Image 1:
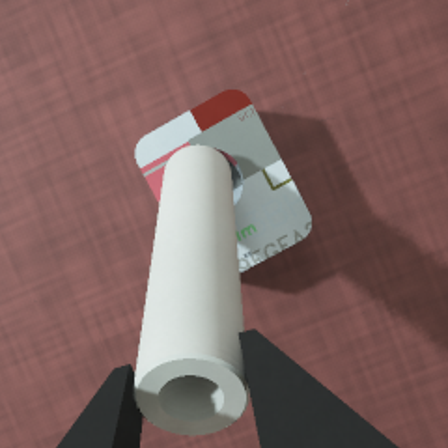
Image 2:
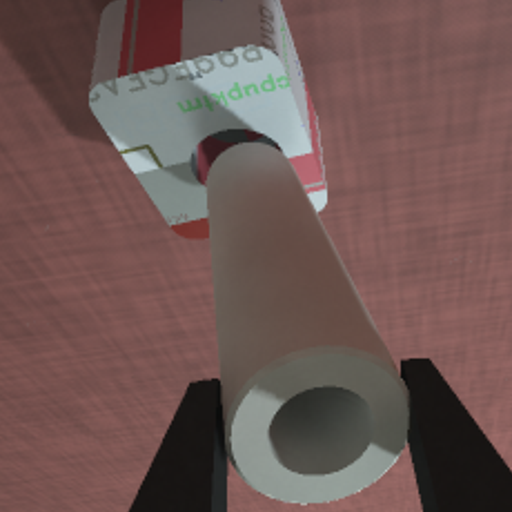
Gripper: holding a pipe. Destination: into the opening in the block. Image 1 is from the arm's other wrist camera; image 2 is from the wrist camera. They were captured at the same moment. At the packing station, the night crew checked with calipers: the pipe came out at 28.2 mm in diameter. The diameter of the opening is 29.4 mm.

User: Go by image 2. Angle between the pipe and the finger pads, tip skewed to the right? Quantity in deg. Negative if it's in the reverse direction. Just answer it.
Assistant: -6
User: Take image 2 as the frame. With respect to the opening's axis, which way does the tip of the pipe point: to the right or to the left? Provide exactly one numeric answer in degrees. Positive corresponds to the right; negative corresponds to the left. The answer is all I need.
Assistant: -4
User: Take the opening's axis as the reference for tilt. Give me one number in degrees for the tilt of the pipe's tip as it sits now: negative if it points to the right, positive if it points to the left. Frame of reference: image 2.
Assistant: +4°
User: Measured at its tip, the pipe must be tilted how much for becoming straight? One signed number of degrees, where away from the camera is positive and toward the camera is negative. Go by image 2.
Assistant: -30°
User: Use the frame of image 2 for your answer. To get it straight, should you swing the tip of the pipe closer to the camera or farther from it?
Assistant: closer
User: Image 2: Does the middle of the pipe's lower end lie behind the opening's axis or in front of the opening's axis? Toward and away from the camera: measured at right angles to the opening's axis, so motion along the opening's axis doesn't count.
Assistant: Behind
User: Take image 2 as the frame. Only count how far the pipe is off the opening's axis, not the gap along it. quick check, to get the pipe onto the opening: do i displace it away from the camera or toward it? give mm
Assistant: toward the camera, 2.6 mm
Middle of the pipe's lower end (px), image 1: [197, 177]
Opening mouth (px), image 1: [209, 182]
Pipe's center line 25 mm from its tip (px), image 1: [196, 205]
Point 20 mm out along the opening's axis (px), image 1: [206, 178]
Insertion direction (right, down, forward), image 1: [0.08, -0.08, 0.99]
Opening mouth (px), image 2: [238, 164]
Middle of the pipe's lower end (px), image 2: [252, 187]
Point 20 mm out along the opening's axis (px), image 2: [240, 213]
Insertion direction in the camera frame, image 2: [-0.11, -0.82, 0.57]
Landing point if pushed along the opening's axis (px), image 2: [251, 170]
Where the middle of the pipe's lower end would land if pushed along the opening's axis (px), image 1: [198, 178]
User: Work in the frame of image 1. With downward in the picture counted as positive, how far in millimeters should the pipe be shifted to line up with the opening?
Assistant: +1.8 mm
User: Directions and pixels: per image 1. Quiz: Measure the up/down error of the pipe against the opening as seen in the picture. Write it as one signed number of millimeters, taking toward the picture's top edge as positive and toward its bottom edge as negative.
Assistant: +1.8 mm
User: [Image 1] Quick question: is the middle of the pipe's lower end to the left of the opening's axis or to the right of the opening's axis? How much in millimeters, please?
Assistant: 4.5 mm left
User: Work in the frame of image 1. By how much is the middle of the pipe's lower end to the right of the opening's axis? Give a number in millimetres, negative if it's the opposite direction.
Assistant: -4.5
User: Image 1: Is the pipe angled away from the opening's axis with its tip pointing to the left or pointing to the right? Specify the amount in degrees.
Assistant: 2° left
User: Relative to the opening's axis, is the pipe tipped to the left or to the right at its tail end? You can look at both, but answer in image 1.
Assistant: Right
